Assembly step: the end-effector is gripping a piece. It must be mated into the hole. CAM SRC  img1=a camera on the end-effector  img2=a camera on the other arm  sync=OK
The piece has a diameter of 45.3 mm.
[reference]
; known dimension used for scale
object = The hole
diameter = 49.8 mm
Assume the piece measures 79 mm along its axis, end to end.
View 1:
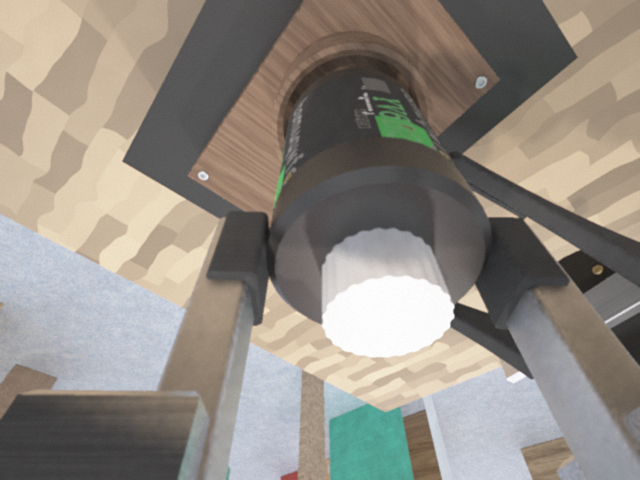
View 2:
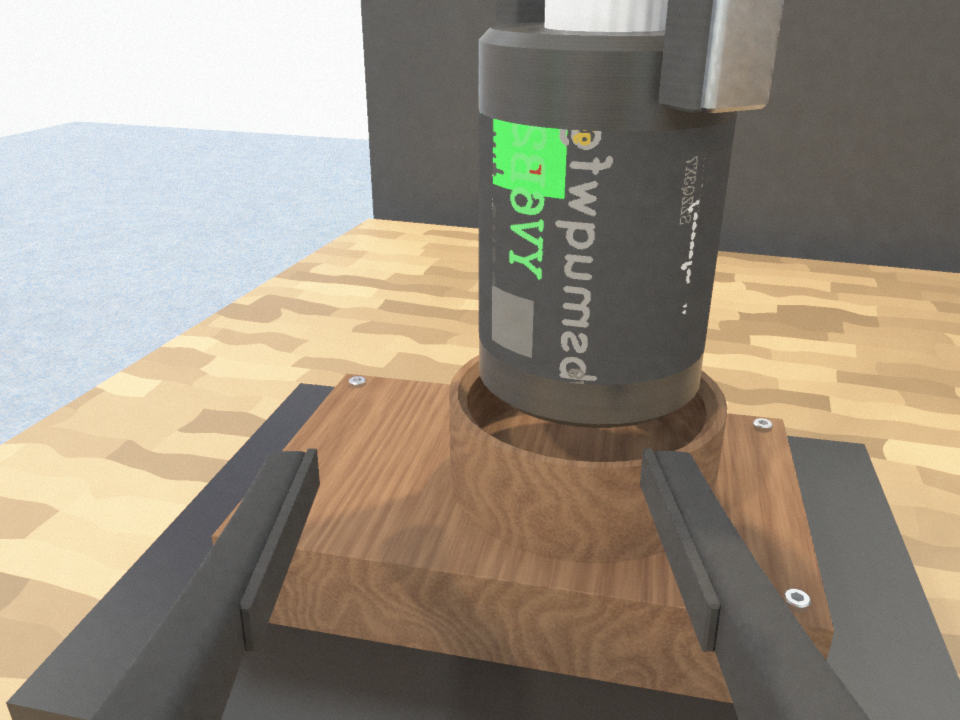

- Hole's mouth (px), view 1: (351, 133)
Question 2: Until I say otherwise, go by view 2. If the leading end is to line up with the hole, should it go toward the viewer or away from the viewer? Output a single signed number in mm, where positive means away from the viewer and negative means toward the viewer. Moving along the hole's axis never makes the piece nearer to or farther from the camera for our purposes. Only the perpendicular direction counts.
-0.4
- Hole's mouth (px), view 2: (585, 391)
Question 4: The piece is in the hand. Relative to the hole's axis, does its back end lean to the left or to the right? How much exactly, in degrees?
0°
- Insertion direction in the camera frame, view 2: [0.00, 0.90, 0.44]
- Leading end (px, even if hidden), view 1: (352, 135)
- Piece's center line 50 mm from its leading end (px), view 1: (368, 220)
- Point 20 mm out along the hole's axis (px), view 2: (591, 302)
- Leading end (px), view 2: (587, 377)
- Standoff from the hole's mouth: 3.2 mm
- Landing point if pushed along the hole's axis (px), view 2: (586, 390)
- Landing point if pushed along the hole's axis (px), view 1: (351, 132)
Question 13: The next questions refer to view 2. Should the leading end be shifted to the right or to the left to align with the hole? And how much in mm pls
Left, 0.2 mm
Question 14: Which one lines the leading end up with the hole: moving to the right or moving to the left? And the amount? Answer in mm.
Left, 0.2 mm
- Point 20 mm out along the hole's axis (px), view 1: (356, 158)
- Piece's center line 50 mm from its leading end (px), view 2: (603, 131)
